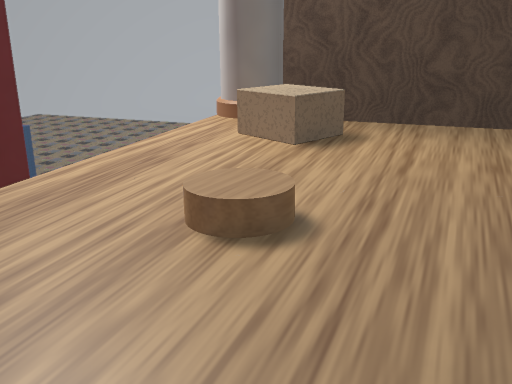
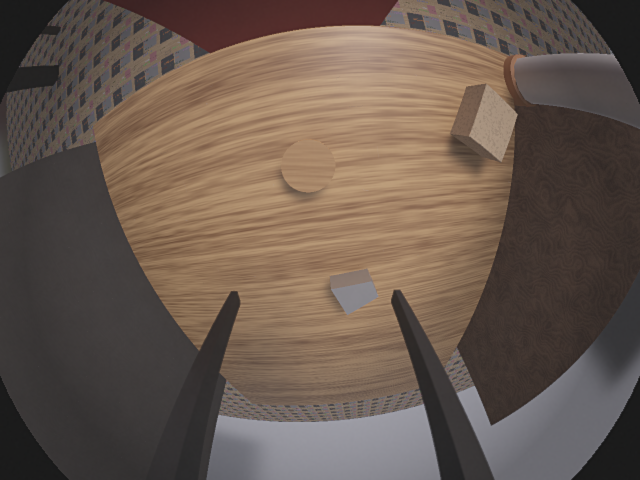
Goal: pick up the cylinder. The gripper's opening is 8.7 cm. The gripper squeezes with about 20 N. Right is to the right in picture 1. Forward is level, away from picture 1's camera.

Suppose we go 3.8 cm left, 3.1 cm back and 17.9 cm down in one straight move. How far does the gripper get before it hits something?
About 16.8 cm
